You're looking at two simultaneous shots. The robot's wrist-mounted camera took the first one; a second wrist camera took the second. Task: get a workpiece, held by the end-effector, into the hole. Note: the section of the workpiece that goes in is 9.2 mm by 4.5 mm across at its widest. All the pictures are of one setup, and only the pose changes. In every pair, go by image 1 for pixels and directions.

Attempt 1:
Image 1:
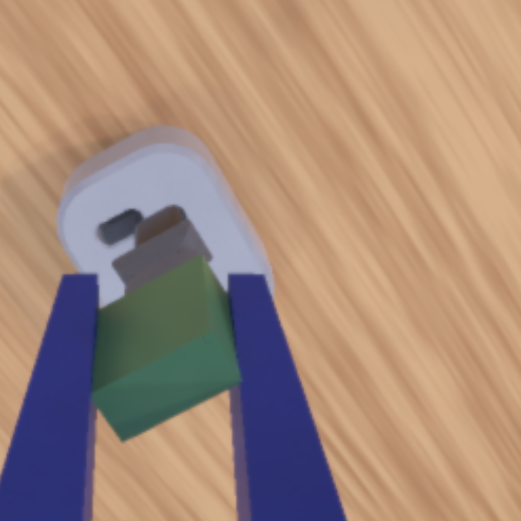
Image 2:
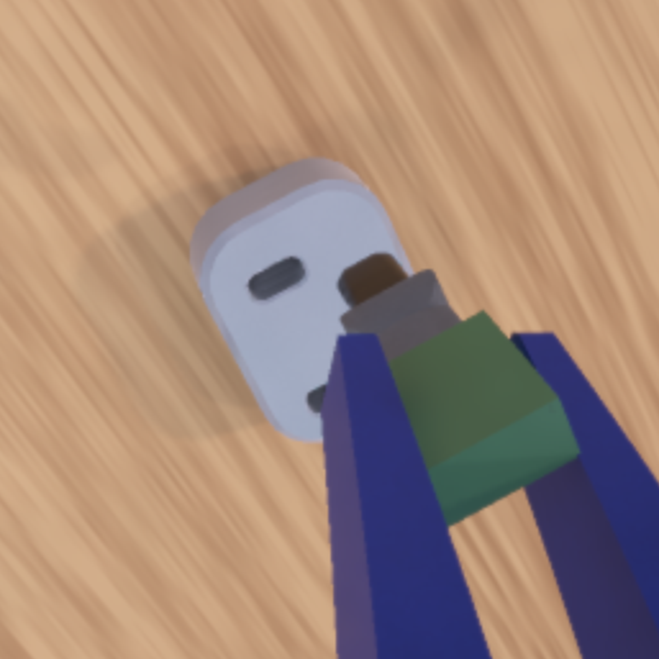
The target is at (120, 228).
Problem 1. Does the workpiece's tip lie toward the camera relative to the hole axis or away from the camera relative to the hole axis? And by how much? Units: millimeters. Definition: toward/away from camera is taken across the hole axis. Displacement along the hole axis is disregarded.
Toward, 9.8 mm
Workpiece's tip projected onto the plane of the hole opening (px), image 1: (159, 179)

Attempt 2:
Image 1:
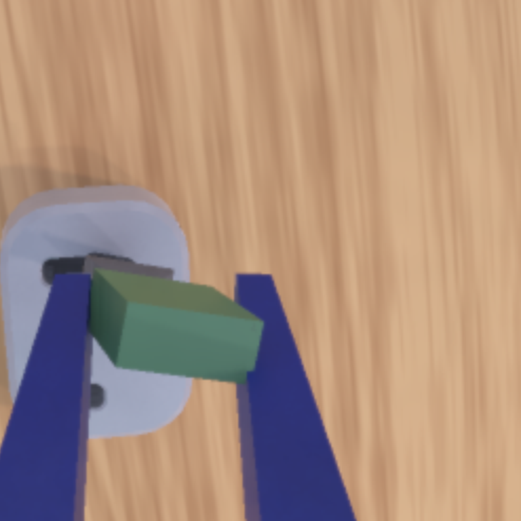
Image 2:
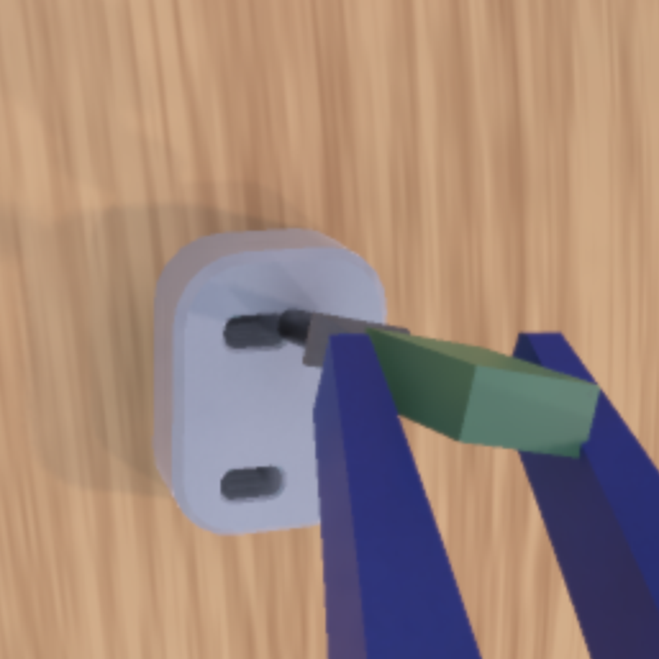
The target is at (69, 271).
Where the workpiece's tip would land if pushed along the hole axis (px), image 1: (106, 265)

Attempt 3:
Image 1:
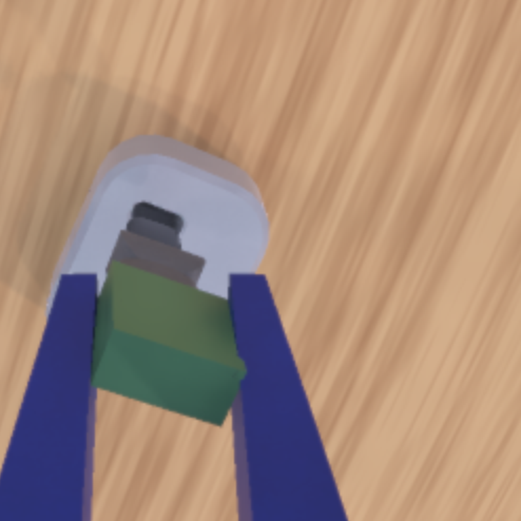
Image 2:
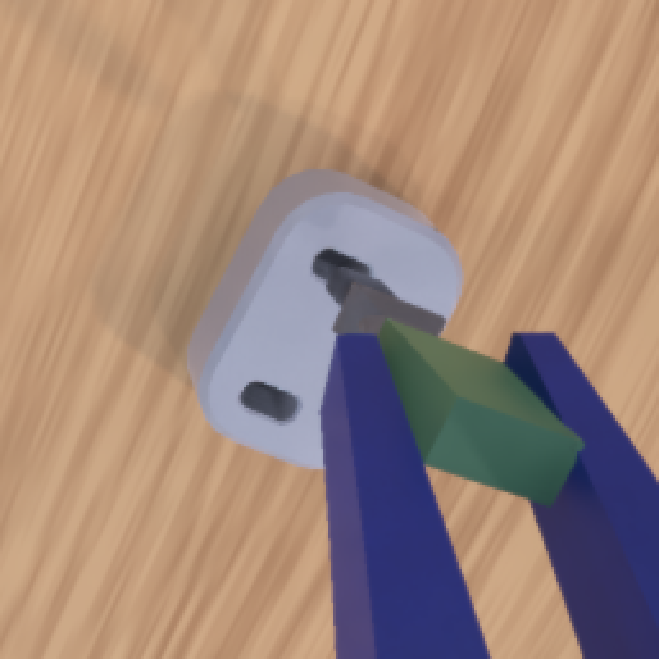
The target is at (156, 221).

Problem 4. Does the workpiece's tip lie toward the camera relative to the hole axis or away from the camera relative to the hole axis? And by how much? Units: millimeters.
Toward, 1.5 mm
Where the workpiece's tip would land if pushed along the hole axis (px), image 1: (151, 213)
